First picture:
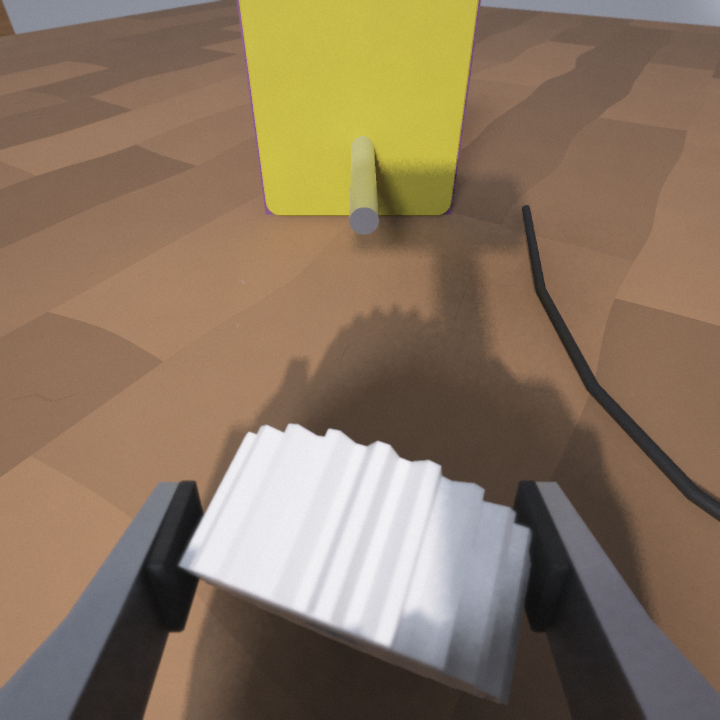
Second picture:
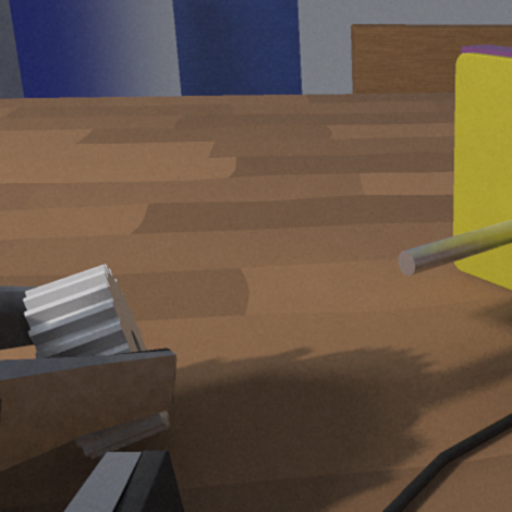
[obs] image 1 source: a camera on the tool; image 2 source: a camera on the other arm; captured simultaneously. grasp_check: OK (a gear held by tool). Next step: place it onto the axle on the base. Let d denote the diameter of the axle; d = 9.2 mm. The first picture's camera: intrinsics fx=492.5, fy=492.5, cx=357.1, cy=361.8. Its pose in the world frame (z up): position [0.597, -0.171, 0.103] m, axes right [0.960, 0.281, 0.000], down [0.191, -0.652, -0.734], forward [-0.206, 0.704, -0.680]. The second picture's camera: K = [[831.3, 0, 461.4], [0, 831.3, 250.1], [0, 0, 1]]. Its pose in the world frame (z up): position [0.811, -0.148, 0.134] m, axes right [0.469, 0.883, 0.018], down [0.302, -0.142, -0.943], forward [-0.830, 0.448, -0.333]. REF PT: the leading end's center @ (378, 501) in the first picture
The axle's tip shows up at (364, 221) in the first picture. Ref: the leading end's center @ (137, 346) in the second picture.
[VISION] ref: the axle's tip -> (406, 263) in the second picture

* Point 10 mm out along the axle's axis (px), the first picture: (364, 237)
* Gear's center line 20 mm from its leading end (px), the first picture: (334, 633)
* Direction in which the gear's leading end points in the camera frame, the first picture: [0.34, -0.80, 0.50]
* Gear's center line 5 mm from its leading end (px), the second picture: (119, 353)
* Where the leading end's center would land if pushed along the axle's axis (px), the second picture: (409, 263)
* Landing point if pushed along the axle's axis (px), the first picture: (368, 220)

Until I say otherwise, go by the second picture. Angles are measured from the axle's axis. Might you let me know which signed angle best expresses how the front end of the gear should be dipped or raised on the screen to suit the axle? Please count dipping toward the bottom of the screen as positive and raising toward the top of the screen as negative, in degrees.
+4°

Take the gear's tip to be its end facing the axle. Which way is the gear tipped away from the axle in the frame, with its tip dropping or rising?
rising

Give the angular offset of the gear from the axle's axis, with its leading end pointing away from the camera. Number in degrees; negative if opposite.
-24

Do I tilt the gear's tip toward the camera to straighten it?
No.

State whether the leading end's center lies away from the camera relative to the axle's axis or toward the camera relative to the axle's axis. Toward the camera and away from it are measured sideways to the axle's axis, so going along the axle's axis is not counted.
Toward
